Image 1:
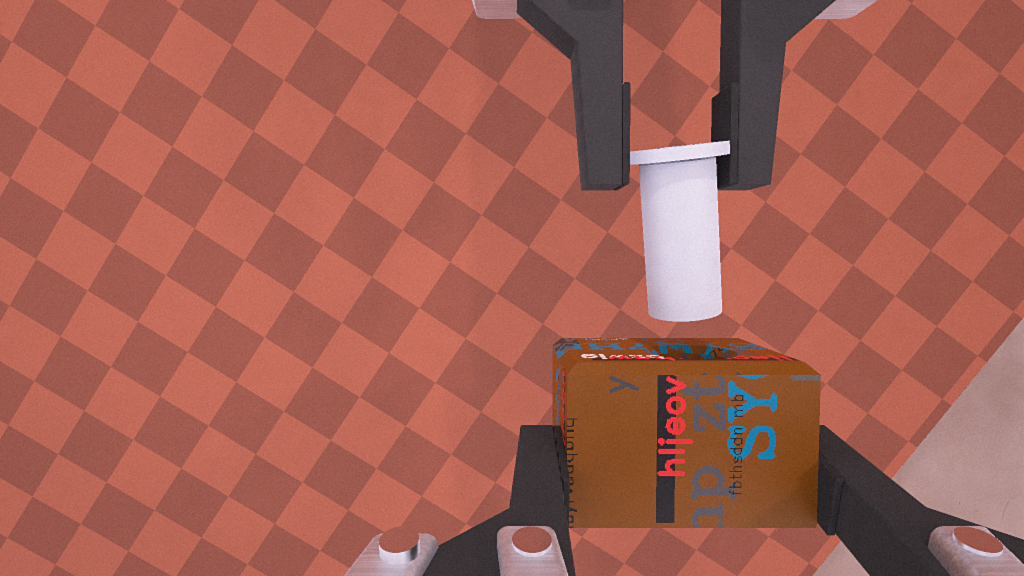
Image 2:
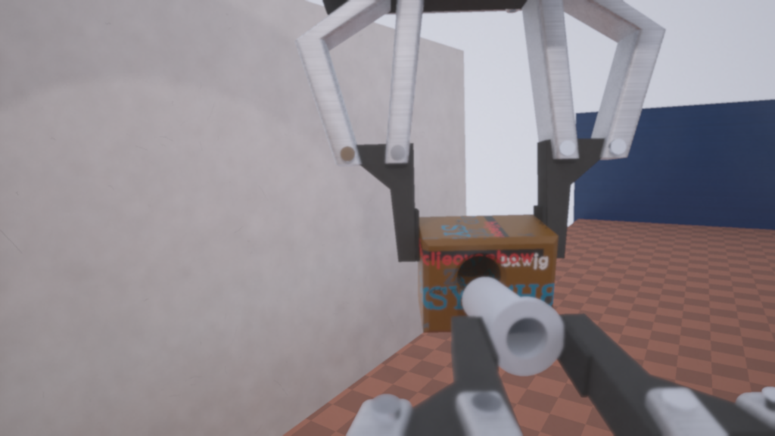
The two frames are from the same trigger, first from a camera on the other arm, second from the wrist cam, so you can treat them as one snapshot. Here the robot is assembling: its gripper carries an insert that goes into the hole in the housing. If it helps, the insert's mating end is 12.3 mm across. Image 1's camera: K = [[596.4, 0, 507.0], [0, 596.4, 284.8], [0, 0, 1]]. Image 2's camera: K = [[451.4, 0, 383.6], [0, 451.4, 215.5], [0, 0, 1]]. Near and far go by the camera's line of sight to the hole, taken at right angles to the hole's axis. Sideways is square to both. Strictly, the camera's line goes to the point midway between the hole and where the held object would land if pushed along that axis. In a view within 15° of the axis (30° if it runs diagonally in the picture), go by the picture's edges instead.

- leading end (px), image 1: (684, 311)
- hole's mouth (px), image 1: (690, 351)
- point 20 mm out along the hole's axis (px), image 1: (692, 232)
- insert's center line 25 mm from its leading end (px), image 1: (676, 165)
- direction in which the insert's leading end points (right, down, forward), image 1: [0.11, 0.97, 0.20]
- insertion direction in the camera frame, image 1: [0.00, 1.00, 0.05]
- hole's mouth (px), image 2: (479, 277)
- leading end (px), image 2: (484, 299)
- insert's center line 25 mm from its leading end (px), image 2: (521, 332)
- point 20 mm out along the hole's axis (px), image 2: (496, 310)
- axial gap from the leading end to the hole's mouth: 6 mm
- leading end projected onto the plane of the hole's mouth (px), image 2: (479, 289)
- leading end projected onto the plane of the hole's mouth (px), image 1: (684, 348)

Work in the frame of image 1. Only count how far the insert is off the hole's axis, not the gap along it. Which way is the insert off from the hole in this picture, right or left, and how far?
Left, 1 mm

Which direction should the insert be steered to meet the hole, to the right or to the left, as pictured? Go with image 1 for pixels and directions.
It should be steered to the right.

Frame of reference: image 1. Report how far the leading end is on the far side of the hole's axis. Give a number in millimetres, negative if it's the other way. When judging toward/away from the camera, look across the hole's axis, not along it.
3

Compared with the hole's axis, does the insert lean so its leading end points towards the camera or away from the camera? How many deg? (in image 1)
away, 10.3°

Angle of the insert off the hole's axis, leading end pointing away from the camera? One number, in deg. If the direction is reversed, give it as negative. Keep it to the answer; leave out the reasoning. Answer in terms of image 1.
10.3

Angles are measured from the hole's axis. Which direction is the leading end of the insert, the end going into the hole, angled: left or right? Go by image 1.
right

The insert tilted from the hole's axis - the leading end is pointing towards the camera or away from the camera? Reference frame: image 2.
away

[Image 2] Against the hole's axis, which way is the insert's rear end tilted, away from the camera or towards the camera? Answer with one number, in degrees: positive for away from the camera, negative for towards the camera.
-5.2
